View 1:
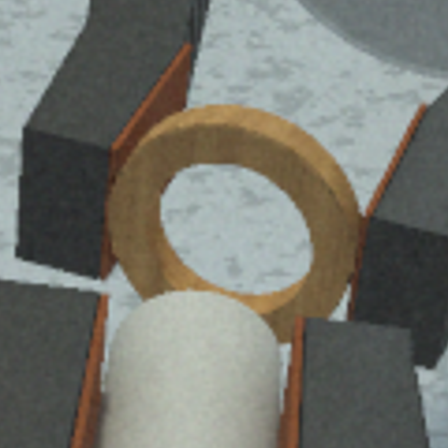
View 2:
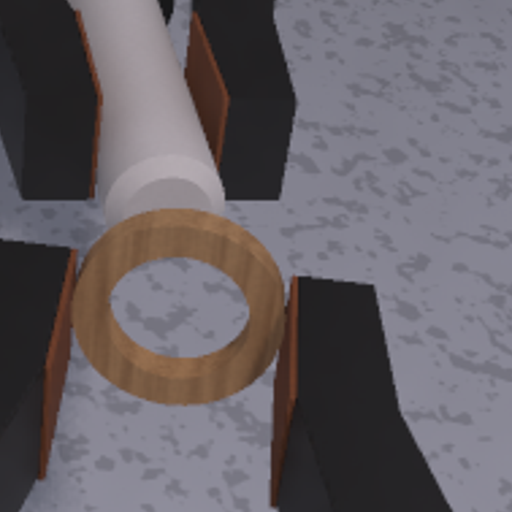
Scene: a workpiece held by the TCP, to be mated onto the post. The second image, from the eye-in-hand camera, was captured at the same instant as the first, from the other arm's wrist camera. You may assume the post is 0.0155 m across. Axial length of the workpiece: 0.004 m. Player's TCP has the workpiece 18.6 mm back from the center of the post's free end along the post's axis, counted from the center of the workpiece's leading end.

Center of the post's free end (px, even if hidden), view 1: (196, 353)
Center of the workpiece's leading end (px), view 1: (228, 241)
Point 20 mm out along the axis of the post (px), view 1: (210, 240)
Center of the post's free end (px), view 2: (167, 217)
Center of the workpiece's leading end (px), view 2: (180, 299)
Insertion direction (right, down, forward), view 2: [-0.17, -0.68, 0.72]
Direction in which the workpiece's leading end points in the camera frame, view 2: [0.06, -0.63, 0.77]
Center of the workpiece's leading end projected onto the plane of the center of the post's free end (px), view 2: (155, 211)
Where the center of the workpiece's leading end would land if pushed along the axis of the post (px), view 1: (216, 347)
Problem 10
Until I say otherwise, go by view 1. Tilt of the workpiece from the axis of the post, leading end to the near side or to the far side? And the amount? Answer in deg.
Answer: Far side, 2 deg
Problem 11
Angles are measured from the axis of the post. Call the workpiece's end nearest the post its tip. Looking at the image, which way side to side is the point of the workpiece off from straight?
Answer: Left
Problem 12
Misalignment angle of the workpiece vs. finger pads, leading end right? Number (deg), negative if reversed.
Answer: 0
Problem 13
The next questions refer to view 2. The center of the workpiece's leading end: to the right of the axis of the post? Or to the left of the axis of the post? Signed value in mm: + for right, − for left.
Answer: -1.3
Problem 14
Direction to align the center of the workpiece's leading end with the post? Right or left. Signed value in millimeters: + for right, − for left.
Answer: 1.3
